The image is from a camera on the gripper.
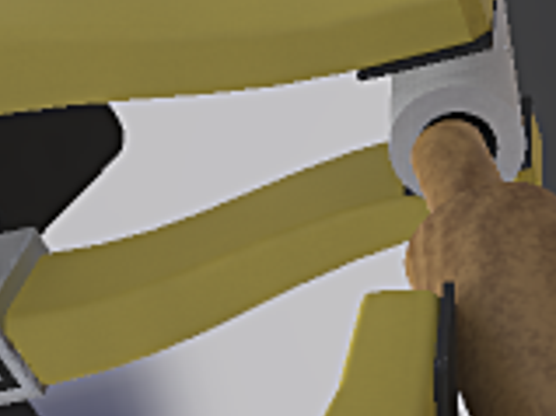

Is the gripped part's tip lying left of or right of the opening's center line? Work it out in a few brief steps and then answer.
Leading end at x=446, y=149, opening at x=457, y=147
Gap along the axis ≈ 5.2 mm
Pushed straight in, it lands at x=445, y=127
Its miss has a component of 11.0 px left
Scale that way ≈ 8.52 px/mm
Offset = 11.0 / 8.52 = 1.3 mm
Answer: Left
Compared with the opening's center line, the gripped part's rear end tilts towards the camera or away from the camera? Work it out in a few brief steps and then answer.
Leading end at x=446, y=149
30 mm back along its center line: x=529, y=342
If it were straight, that would be at x=452, y=312
The difference has a component of 42.6 px away from the camera
At about 8.36 px/mm, that's 42.6 / 8.36 = 5.1 mm
Its rear end leans asin(5.1 / 30) = 10° that way, so its leading end points towards the camera
Answer: Away
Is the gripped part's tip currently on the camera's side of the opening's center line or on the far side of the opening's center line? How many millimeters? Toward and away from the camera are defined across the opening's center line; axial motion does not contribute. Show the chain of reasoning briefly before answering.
Leading end at x=446, y=149, opening at x=457, y=147
Gap along the axis ≈ 5.2 mm
Pushed straight in, it lands at x=445, y=127
Its miss has a component of 21.0 px towards the camera
Scale that way ≈ 7.47 px/mm
Offset = 21.0 / 7.47 = 2.8 mm
Answer: Camera's side, 2.8 mm
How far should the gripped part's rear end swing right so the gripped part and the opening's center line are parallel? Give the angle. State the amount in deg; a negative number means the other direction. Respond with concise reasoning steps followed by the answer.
Leading end at x=446, y=149
30 mm back along its center line: x=529, y=342
If it were straight, that would be at x=452, y=312
The difference has a component of 77.1 px right
At about 10.7 px/mm, that's 77.1 / 10.7 = 7.2 mm
Its rear end leans asin(7.2 / 30) = 14° that way, so its leading end points left
Answer: -14
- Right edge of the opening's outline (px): x=497, y=146
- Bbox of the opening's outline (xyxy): [417, 112, 497, 181]
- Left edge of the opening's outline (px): x=417, y=149
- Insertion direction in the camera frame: [-0.07, -0.57, 0.82]
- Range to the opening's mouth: 13.5 cm
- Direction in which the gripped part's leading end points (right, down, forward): [-0.31, -0.67, 0.67]
